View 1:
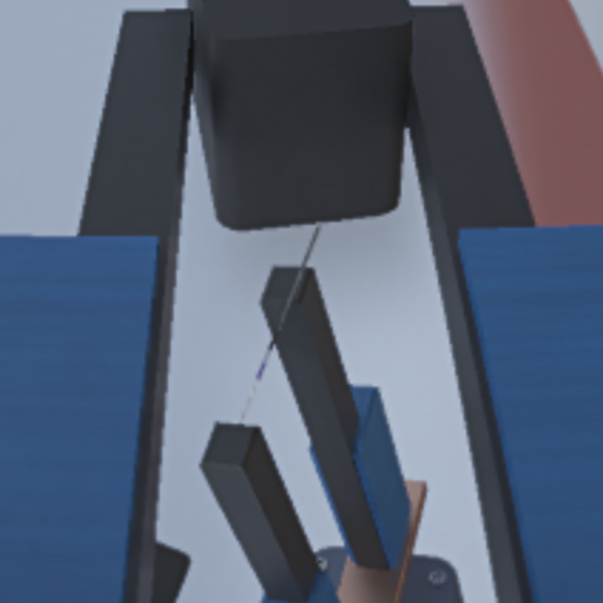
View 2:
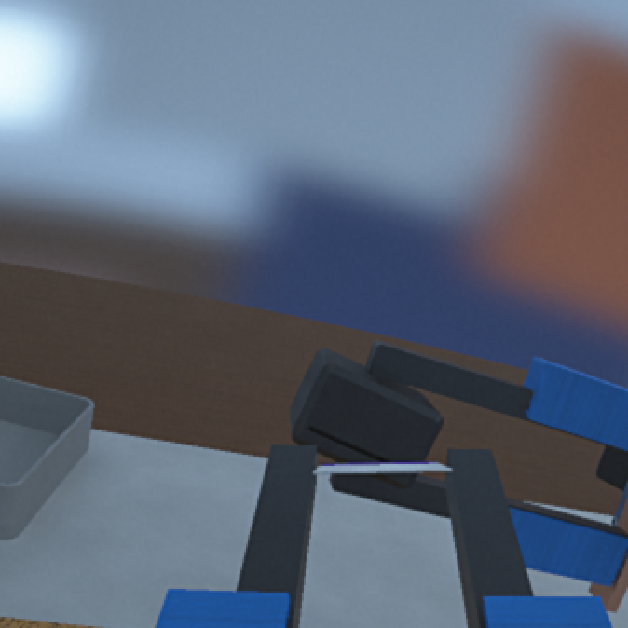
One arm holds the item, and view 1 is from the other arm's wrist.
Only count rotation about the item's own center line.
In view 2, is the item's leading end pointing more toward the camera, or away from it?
Away

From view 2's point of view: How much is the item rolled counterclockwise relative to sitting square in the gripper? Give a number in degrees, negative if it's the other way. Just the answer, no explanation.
2.4

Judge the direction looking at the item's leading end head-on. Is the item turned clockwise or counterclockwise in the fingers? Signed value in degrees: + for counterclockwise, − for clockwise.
-2.4
